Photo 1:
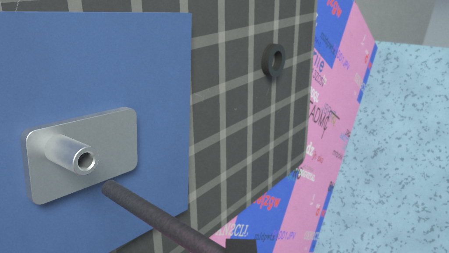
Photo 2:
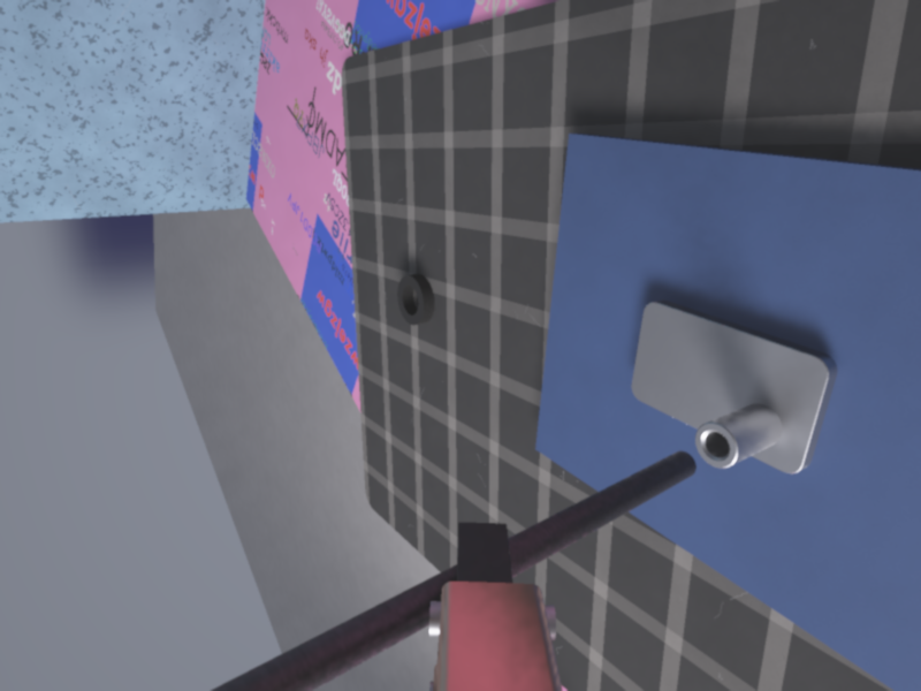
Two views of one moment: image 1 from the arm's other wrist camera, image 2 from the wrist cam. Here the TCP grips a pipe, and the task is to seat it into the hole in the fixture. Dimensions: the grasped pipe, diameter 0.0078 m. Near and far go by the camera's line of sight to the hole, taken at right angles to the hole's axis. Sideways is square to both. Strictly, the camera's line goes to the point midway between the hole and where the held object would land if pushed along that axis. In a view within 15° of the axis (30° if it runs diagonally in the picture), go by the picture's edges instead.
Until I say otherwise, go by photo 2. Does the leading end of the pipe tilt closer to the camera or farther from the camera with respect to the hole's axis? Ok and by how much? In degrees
farther, 4.0 deg

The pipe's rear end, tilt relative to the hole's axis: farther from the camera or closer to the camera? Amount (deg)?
closer, 4.0 deg

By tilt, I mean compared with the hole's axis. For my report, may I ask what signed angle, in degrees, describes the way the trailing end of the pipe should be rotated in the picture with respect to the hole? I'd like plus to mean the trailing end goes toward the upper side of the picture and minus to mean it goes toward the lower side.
+2.2°

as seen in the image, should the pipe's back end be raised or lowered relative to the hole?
it should be raised.

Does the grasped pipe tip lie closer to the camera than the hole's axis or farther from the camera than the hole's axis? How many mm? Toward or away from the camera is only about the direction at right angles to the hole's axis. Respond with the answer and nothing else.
closer, 7 mm

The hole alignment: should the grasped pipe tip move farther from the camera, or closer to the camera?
farther
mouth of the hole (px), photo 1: (86, 161)
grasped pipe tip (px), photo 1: (108, 187)
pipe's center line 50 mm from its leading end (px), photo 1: (182, 234)
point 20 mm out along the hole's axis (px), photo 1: (111, 172)
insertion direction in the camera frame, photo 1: [-0.79, -0.22, 0.57]
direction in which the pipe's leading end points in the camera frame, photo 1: [-0.74, -0.26, 0.62]
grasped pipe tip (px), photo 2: (683, 463)
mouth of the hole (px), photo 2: (715, 445)
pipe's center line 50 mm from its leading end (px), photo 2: (570, 525)
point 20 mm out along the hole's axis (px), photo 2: (676, 463)
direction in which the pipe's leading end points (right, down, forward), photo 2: [0.77, -0.18, 0.61]
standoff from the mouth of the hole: 25 mm
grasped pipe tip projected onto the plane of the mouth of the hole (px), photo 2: (733, 441)
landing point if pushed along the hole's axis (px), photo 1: (77, 172)

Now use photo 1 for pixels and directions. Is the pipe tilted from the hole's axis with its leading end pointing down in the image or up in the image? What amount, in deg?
up, 3.8 deg

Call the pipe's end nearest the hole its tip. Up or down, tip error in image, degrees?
Up 3.8°
